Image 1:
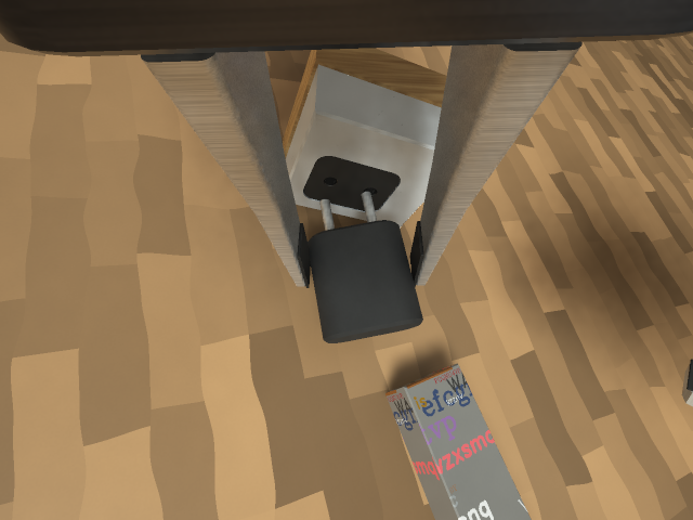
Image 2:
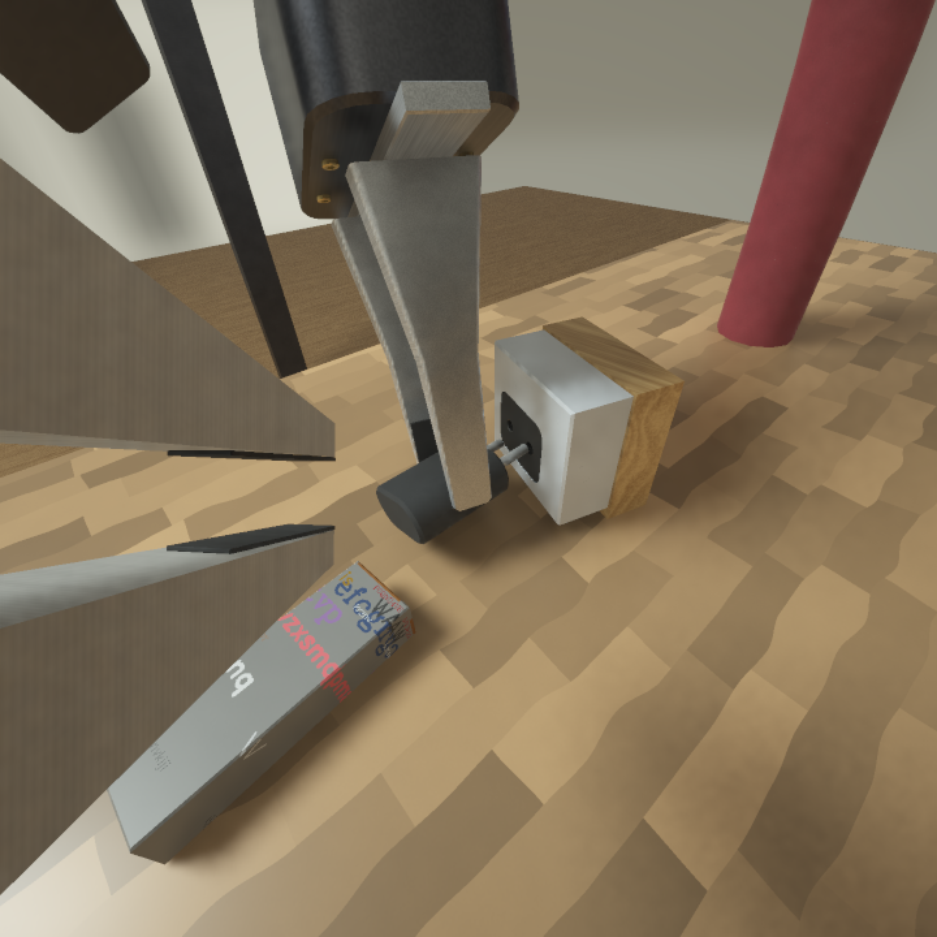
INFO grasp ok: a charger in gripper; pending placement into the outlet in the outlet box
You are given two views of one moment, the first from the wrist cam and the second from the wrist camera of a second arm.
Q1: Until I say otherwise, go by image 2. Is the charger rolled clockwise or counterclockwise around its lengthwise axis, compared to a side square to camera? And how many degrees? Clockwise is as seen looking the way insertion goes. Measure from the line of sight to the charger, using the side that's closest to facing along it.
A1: clockwise, 25°
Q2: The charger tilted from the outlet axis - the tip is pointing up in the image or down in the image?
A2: up
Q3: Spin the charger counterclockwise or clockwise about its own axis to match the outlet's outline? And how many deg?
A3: clockwise, 23°
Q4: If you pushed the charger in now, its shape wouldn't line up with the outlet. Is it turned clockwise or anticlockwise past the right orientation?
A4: It's turned anticlockwise past it.
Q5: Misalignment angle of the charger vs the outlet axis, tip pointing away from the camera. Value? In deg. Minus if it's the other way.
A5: 8
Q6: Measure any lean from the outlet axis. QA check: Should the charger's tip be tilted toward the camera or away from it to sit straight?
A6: The tip should be tilted 8° toward the camera.
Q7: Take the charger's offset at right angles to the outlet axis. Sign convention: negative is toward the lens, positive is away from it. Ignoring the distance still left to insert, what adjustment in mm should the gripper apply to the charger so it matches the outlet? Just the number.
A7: -4
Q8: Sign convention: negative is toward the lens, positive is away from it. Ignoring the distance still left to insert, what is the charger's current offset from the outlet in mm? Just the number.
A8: 4
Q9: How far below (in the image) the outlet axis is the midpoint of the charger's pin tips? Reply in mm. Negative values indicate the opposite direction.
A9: 3
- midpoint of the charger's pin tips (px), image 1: x=345, y=196
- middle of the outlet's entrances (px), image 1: x=350, y=187
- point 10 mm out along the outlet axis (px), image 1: x=350, y=205
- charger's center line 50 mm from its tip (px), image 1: x=367, y=303
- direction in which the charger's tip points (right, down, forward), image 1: [-0.19, -0.93, 0.33]
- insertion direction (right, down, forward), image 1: [0.01, -0.87, 0.48]
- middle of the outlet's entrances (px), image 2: x=519, y=436
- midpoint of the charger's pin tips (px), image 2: x=513, y=444
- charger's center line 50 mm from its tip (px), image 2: x=422, y=500
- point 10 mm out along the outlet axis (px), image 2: x=499, y=442
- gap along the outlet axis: 2 mm
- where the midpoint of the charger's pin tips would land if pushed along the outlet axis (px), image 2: x=518, y=443
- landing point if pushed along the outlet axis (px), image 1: x=345, y=192
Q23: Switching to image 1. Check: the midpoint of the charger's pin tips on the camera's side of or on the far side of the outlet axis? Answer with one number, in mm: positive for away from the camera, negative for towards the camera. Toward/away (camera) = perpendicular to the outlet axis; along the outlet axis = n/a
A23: 4
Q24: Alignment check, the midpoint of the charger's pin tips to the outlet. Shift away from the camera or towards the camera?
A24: towards
